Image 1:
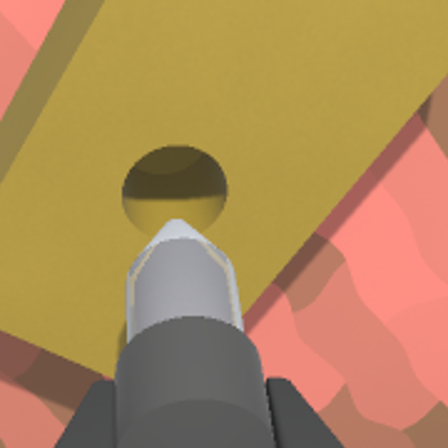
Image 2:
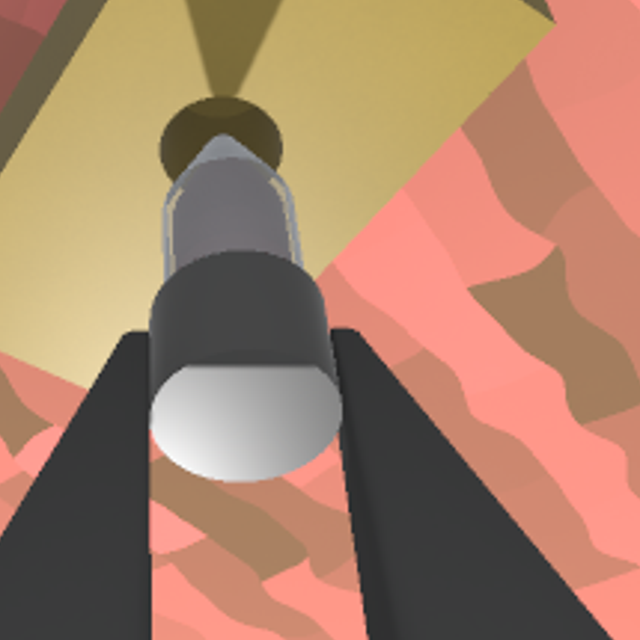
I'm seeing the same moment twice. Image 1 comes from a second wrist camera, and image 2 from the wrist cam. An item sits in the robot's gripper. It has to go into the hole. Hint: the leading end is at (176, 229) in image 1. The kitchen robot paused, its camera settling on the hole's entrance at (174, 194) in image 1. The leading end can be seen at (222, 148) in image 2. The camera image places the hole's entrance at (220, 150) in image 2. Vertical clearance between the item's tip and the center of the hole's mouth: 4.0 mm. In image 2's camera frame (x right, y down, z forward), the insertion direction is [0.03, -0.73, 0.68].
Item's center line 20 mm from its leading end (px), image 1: (183, 321)
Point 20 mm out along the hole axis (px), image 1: (188, 278)
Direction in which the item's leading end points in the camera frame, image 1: [-0.01, -0.72, 0.70]
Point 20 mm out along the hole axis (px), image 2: (222, 257)
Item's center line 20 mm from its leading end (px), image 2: (231, 256)
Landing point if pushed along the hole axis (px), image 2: (222, 128)
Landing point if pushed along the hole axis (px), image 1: (173, 214)
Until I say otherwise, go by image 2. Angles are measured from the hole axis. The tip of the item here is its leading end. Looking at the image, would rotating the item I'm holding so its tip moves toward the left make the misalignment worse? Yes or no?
Yes
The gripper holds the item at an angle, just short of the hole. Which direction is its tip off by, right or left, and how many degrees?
Left, 2 degrees
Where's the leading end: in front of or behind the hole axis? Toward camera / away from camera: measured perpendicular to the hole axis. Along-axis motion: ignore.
In front
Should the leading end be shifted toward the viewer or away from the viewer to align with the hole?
Away
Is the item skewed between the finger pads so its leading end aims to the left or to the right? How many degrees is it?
0°
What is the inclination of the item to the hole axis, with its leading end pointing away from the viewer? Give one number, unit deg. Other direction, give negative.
+1
